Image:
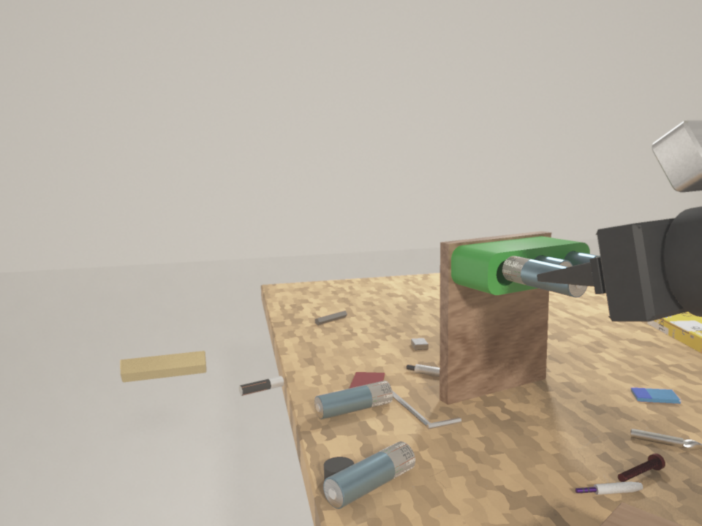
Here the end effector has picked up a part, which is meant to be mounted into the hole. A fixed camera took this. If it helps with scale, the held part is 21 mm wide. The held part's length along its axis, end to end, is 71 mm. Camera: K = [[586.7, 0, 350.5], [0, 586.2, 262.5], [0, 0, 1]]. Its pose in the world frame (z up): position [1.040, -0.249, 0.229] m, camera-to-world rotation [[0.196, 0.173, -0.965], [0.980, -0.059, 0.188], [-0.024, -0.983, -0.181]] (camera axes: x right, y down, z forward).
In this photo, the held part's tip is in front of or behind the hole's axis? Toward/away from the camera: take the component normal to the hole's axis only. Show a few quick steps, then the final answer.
Leading end at (512, 268), hole at (506, 272)
Gap along the axis ≈ 0.4 mm
Pushed straight in, it lands at (511, 268)
Its miss has a component of 4.0 px away from the viewer
Scale that way ≈ 0.9 px/mm
Offset = 4.0 / 0.9 = 4.4 mm
So: Behind
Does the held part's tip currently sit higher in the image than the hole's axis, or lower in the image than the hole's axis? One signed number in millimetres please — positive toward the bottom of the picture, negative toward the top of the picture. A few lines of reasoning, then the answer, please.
Leading end at (512, 268), hole at (506, 272)
Gap along the axis ≈ 0.4 mm
Pushed straight in, it lands at (511, 268)
Its miss has a component of 5.7 px toward the top of the picture
Scale that way ≈ 1.21 px/mm
Offset = 5.7 / 1.21 = 4.7 mm
So: -4.7
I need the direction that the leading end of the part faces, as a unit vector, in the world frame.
[-0.97, -0.26, 0.00]
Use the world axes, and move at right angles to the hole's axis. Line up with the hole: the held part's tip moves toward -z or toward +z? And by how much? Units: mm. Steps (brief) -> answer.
Move toward the bottom of the picture ≈ 4.7 mm, along [0.08, -0.27, -0.96]
Move away from the viewer ≈ -4.5 mm, along [-0.27, 0.92, -0.28]
z: 4.7 × -0.96 + -4.5 × -0.28 = -3.3 mm
So: -z, 3.3 mm
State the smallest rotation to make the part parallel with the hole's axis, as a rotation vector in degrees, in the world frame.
[0, 0, 1]
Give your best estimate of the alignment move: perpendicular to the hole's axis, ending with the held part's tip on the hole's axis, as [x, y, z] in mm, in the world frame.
[1.6, -5.4, -3.3]
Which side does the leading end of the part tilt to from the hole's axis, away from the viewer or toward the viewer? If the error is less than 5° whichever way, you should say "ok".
ok
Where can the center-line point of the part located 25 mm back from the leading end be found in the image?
(533, 273)
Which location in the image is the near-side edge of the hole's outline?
(496, 270)
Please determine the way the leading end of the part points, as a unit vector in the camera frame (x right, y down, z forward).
[-0.44, -0.15, 0.88]
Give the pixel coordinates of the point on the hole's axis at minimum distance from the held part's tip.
(506, 272)
